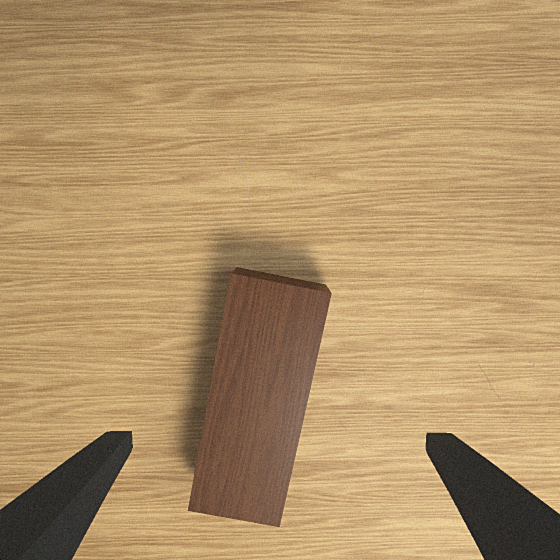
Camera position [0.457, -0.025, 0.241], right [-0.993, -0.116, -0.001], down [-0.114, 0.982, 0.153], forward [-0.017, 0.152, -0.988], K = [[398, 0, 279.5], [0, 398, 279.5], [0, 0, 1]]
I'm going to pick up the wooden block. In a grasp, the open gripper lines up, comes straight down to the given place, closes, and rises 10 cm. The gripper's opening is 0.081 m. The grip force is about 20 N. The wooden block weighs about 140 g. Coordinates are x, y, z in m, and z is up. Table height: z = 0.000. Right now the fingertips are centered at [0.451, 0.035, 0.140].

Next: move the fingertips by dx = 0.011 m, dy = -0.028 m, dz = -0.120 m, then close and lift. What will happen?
It slips out as the fingers close.

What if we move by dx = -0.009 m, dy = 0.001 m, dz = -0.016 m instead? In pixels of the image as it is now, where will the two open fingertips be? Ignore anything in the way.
[177, 417] and [434, 419]

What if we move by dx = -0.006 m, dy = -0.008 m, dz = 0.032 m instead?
[104, 491] and [520, 493]

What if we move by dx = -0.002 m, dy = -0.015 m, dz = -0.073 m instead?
[198, 319] and [377, 320]

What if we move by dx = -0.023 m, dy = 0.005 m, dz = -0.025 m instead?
[226, 419] and [463, 420]

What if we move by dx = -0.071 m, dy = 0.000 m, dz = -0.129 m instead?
[329, 333] and [464, 334]

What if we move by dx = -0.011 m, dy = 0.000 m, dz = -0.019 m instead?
[187, 411] and [437, 412]
